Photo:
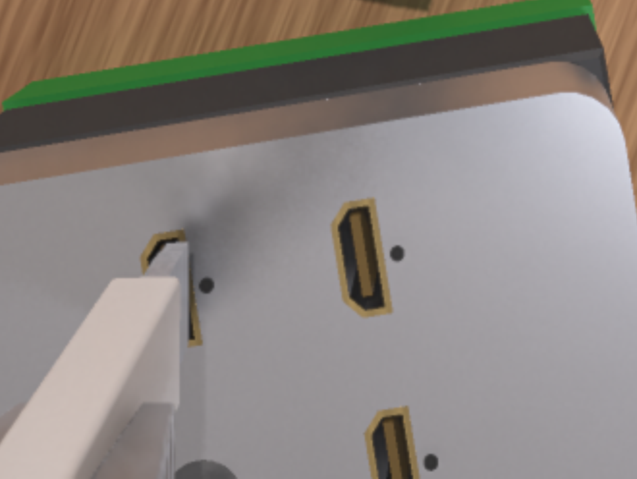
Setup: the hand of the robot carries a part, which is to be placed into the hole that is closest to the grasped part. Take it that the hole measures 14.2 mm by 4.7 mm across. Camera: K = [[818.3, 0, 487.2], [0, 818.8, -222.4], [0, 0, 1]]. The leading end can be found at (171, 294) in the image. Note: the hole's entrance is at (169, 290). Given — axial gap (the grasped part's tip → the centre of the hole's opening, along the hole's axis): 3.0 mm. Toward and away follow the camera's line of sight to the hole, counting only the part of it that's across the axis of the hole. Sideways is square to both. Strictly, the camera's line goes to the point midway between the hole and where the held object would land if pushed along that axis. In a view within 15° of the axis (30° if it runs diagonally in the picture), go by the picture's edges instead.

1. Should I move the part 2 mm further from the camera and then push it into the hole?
No. Turn the part 9° anticlockwise, as seen from its back end. Then make that move, and push it straight in.
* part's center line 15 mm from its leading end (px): (126, 375)
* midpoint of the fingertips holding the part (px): (101, 430)
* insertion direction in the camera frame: [-0.01, 0.00, 1.00]
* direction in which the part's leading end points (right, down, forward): [-0.05, 0.01, 1.00]
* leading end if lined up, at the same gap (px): (161, 304)
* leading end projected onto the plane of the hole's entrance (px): (179, 281)
